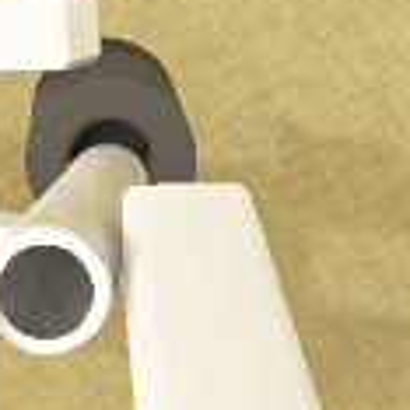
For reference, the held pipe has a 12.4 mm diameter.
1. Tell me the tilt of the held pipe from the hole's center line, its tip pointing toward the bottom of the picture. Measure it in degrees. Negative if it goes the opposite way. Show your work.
Tip at (107, 184)
50 mm back along its center line: (77, 236)
If it were straight, that would be at (118, 296)
The difference has a component of 57.8 px toward the top of the picture
At about 8.06 px/mm, that's 57.8 / 8.06 = 7.2 mm
Its rear end leans asin(7.2 / 50) = 8° that way, so its tip points toward the bottom of the picture
Answer: 8
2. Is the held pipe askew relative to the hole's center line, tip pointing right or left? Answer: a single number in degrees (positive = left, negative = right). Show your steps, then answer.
Tip at (107, 184)
50 mm back along its center line: (77, 236)
If it were straight, that would be at (118, 296)
The difference has a component of 41.4 px left
At about 8.49 px/mm, that's 41.4 / 8.49 = 4.9 mm
Its rear end leans asin(4.9 / 50) = 6° that way, so its tip points right
Answer: -6
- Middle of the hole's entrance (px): (110, 161)
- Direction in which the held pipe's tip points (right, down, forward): [0.11, -0.10, 0.99]
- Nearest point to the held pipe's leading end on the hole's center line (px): (114, 199)
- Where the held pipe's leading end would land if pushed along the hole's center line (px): (104, 148)
